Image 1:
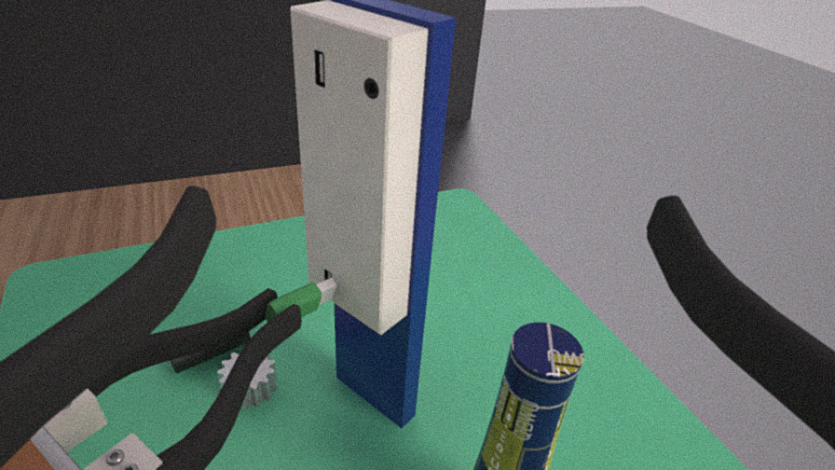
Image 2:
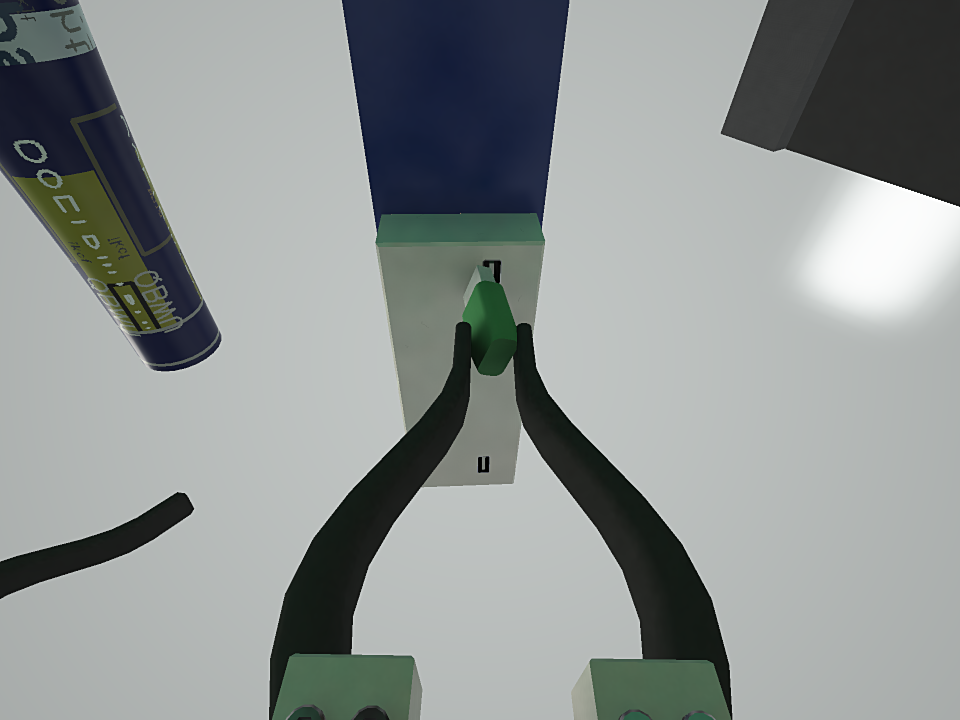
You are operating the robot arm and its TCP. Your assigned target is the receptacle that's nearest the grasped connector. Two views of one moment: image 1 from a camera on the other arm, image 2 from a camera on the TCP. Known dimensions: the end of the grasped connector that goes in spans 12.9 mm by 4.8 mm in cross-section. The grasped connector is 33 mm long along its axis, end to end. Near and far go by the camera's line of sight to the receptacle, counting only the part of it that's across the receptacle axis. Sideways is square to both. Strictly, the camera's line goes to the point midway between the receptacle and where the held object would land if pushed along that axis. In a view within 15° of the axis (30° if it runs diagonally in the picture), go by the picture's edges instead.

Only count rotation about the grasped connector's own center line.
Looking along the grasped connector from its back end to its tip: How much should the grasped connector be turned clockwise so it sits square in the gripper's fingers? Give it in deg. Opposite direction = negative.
-20

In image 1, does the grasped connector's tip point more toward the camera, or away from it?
Away

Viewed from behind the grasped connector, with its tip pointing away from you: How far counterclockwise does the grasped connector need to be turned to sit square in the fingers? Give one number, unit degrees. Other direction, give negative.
20

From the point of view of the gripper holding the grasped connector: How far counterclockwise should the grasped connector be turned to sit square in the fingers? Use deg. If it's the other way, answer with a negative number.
20

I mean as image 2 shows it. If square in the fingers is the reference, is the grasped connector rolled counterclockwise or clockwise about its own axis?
Clockwise
